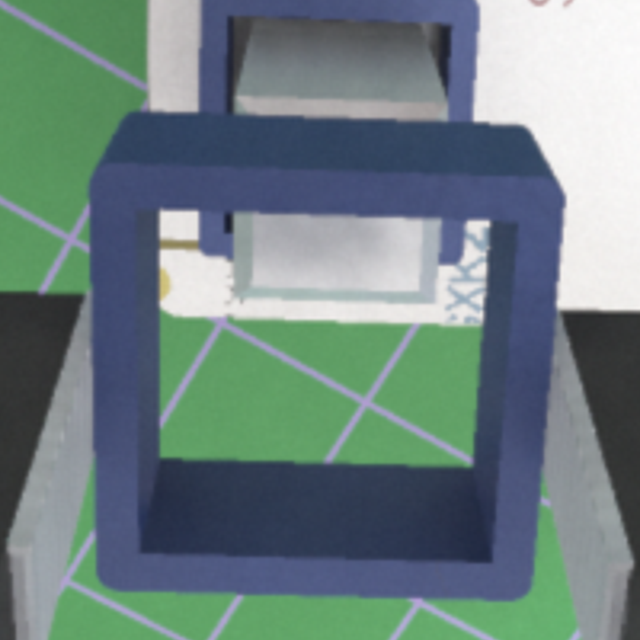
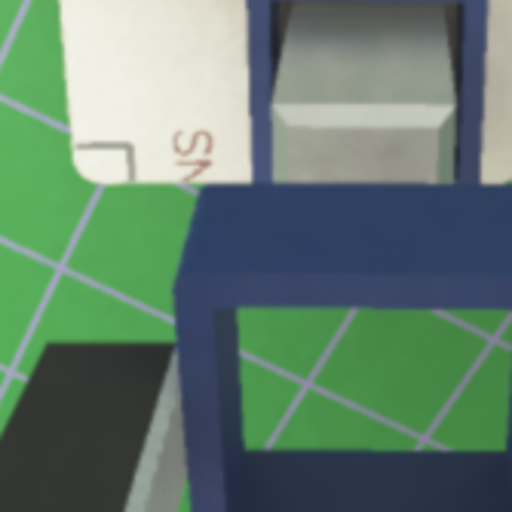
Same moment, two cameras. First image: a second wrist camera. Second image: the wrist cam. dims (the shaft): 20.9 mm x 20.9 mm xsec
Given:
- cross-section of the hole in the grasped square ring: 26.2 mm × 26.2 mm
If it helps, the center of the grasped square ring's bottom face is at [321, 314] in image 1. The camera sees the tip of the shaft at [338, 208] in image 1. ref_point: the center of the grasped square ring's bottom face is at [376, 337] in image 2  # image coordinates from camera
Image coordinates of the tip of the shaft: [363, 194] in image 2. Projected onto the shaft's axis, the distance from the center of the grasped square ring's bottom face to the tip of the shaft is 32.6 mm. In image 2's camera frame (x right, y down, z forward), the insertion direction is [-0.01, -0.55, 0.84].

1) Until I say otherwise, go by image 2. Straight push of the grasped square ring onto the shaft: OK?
Yes. It's lined up and straight, so guide it straight on.
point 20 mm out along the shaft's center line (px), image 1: [340, 268]
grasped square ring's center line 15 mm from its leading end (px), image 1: [321, 380]
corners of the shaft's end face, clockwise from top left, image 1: [254, 121], [428, 127], [418, 291], [251, 286]
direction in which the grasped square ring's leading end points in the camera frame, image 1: [-0.02, -0.36, 0.93]
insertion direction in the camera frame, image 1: [-0.02, -0.37, 0.93]
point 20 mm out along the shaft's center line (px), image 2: [360, 275]
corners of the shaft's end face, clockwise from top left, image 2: [288, 126], [438, 127], [434, 260], [291, 259]
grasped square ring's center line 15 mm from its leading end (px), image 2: [375, 426]
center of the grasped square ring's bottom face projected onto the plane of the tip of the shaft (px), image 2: [377, 195]
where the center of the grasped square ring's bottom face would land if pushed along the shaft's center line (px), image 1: [321, 207]
